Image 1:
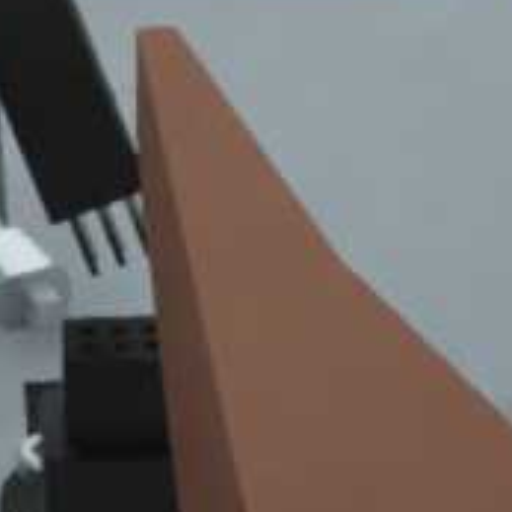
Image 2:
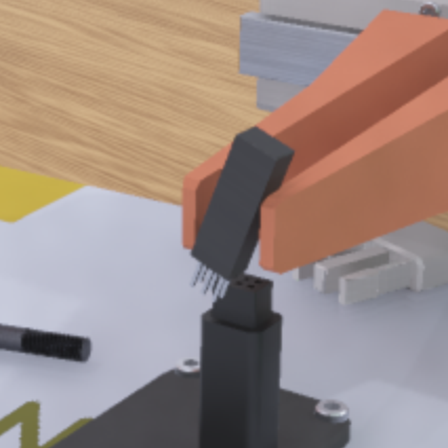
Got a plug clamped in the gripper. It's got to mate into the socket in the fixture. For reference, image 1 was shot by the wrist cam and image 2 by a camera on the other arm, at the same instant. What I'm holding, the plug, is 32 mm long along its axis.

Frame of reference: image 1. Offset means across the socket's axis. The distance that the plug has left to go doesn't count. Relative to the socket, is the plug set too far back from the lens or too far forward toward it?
Too far back from the lens, 11 mm.

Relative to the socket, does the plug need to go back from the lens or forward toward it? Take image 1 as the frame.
Forward toward the lens, 11 mm.

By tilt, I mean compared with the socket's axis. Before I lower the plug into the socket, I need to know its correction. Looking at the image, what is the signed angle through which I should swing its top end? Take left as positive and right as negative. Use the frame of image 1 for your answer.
-20°
